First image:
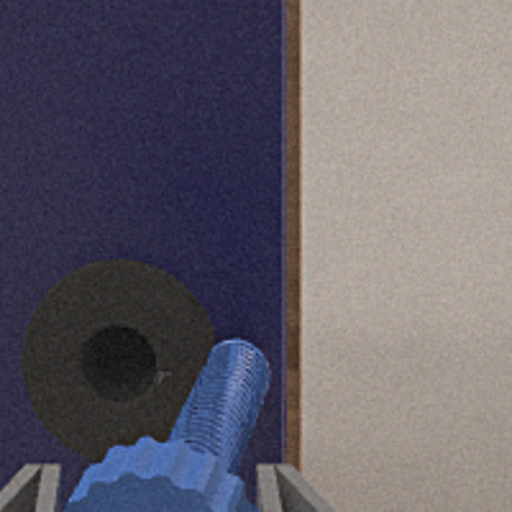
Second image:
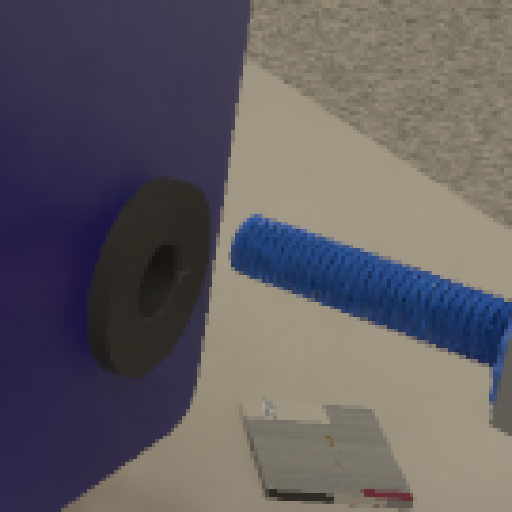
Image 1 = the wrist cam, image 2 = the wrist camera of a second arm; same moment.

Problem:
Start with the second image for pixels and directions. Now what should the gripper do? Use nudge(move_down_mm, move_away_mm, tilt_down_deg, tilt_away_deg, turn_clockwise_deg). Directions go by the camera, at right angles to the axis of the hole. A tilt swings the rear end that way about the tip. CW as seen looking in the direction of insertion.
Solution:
nudge(7.6, -13.0, -2, 7, 0)
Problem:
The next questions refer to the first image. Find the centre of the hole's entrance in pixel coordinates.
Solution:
[118, 366]
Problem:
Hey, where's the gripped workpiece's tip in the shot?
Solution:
[238, 371]
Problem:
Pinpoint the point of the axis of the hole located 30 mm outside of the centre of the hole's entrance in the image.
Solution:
[77, 495]
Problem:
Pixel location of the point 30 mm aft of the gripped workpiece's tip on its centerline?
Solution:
[183, 500]
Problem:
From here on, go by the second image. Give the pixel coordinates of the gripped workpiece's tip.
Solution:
[247, 243]
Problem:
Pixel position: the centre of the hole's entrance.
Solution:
[161, 281]
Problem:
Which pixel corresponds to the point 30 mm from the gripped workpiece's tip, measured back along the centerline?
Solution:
[470, 323]
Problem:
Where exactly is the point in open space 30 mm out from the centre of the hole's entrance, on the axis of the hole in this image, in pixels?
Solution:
[400, 360]
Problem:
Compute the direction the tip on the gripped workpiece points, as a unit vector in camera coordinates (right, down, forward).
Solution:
[-0.70, -0.31, 0.64]
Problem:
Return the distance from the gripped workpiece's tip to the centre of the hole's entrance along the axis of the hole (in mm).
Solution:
4 mm
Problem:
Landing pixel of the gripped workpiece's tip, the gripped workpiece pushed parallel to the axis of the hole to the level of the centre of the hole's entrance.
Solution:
[221, 235]
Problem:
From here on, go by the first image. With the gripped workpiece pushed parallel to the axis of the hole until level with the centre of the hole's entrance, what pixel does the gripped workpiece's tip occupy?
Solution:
[239, 358]
